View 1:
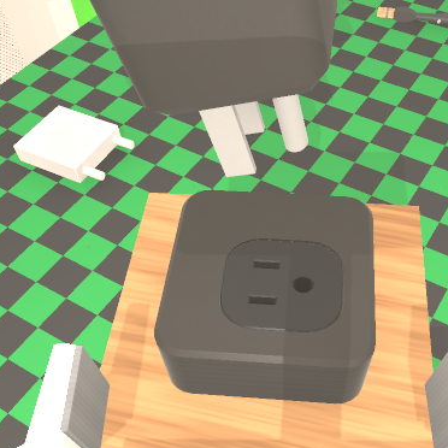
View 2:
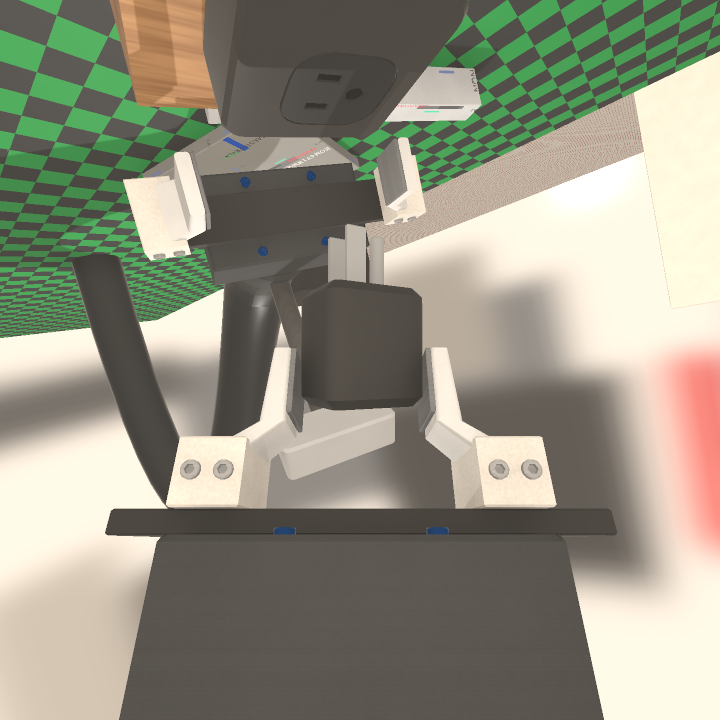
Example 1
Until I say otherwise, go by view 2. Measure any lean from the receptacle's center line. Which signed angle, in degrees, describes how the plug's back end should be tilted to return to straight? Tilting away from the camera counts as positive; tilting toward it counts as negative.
+6.7°
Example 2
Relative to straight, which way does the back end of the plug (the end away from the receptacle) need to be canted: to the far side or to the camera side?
Far side
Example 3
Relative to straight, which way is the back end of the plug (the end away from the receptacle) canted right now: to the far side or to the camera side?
Camera side
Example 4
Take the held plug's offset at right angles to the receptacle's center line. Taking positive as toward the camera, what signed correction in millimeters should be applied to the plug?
-1.4 mm
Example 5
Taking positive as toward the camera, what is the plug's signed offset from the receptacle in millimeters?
+1.4 mm
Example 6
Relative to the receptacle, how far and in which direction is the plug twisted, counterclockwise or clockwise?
It's twisted 3.0° clockwise.
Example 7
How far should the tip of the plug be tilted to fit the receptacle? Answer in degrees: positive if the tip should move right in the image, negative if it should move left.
-12.7°
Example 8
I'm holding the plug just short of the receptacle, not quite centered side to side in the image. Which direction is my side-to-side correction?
Rightward.
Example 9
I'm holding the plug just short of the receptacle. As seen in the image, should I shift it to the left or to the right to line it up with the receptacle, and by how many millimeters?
To the right, 2.9 mm
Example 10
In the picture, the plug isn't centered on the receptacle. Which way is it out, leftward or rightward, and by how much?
Leftward, 2.9 mm
